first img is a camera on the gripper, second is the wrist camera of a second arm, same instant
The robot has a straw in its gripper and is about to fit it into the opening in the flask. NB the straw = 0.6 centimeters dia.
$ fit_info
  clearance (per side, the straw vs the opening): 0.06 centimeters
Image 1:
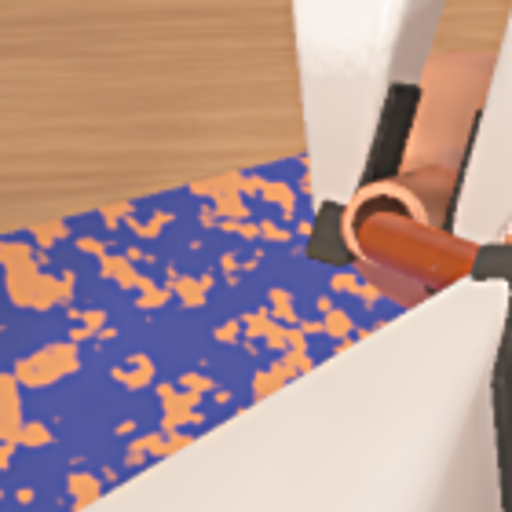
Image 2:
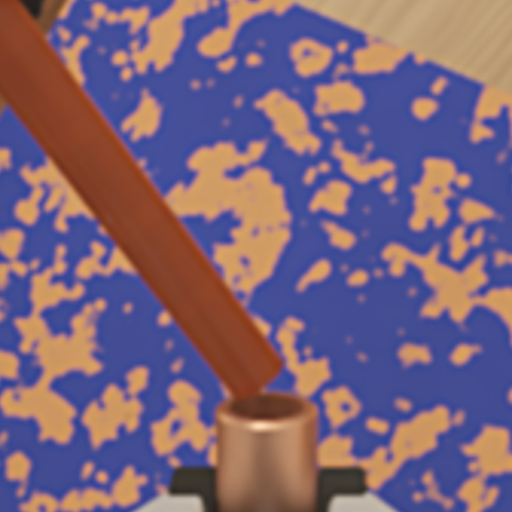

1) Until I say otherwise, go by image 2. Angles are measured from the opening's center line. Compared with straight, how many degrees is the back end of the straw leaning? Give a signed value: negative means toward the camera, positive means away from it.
-6°
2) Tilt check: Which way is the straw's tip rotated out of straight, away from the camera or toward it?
The tip is rotated 6° away from the camera.
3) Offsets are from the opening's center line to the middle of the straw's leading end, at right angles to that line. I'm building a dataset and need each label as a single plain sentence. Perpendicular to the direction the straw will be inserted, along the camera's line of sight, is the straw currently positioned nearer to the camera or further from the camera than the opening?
It is positioned further from the camera.
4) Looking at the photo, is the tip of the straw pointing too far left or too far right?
It's pointing too far right.
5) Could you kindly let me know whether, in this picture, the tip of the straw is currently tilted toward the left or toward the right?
The tip is tilted toward the right.
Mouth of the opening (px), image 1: (383, 225)
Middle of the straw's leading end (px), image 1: (383, 237)
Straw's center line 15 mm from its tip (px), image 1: (438, 259)
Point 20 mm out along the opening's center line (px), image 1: (338, 247)
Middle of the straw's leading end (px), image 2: (258, 379)
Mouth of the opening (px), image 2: (266, 406)
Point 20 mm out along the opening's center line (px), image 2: (264, 195)
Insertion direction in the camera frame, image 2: [-0.01, 0.94, 0.34]
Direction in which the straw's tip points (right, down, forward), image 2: [0.55, 0.74, 0.39]
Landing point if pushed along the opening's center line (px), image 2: (258, 403)
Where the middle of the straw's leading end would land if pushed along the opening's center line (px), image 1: (388, 235)
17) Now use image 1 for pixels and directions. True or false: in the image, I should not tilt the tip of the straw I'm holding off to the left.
True
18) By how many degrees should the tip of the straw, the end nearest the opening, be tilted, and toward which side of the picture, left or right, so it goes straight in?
34° to the right
